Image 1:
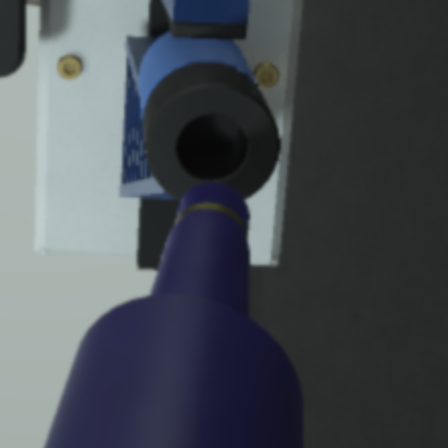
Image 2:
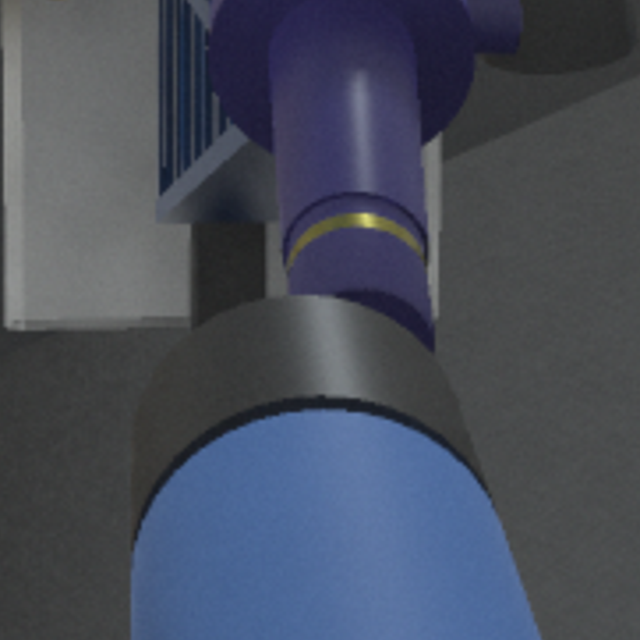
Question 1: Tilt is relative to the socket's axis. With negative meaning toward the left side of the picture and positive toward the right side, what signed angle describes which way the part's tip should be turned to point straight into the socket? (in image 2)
+6.7°
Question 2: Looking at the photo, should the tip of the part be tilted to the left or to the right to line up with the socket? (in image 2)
To the right.
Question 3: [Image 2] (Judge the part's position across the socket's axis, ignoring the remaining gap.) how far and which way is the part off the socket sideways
4 mm right
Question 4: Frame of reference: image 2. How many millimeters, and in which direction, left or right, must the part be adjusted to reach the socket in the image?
4 mm, left
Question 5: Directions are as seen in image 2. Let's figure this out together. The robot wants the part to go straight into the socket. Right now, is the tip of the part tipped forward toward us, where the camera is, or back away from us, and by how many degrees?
Back away from us, 9.2 degrees.
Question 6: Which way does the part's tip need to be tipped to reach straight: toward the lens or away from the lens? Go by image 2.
Toward the lens, by 9.2°.
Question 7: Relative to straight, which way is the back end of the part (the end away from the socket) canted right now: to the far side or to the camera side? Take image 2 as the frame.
Camera side
